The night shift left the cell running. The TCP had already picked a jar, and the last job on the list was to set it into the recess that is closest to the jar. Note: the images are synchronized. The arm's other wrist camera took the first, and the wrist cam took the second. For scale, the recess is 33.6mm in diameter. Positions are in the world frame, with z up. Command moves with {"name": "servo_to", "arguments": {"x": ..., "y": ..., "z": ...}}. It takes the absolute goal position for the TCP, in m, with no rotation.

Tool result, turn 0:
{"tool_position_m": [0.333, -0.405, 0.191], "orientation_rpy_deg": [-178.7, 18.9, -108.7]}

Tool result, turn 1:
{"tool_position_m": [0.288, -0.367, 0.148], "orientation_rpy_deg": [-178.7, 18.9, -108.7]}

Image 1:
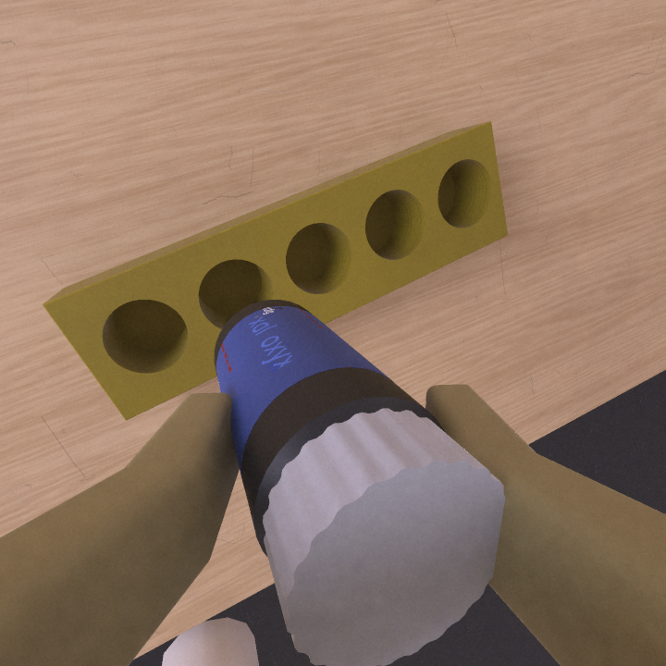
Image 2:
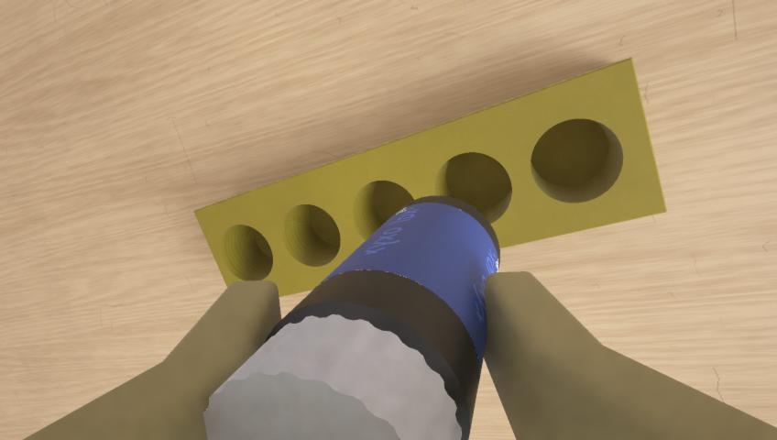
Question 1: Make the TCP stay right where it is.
{"name": "servo_to", "arguments": {"x": 0.288, "y": -0.367, "z": 0.148}}

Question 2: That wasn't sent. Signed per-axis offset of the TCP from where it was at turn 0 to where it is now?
[-0.045, 0.038, -0.043]

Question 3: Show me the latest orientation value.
[-178.7, 18.9, -108.7]
